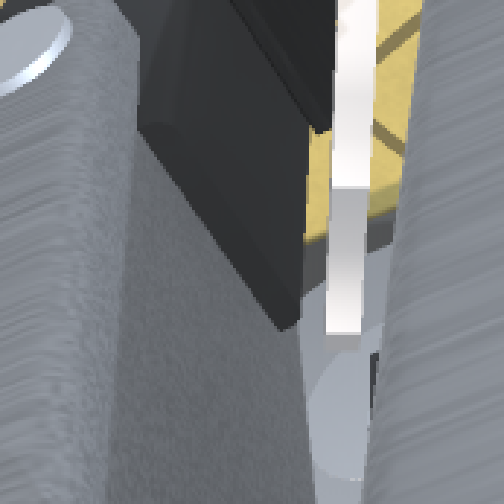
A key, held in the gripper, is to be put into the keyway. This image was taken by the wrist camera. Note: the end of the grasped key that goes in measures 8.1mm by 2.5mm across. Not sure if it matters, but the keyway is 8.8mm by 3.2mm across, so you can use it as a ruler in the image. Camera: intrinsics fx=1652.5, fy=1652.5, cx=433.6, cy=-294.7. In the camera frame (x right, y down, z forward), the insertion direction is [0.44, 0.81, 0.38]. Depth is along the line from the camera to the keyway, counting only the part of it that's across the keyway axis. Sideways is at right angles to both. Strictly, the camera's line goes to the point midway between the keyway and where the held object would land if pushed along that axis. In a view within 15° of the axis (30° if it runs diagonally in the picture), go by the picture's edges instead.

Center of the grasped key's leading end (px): (342, 337)
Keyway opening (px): (389, 393)
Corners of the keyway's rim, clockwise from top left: (370, 353), (408, 339), (409, 435), (368, 450)
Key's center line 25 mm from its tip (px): (354, 57)
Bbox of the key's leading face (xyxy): [324, 323, 359, 350]
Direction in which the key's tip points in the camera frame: [-0.06, 0.90, 0.44]
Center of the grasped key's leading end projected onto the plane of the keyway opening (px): (380, 393)

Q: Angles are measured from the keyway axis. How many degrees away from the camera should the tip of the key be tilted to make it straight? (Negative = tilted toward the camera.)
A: -15°

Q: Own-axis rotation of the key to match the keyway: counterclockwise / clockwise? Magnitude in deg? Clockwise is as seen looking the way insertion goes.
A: Clockwise, 1 degree
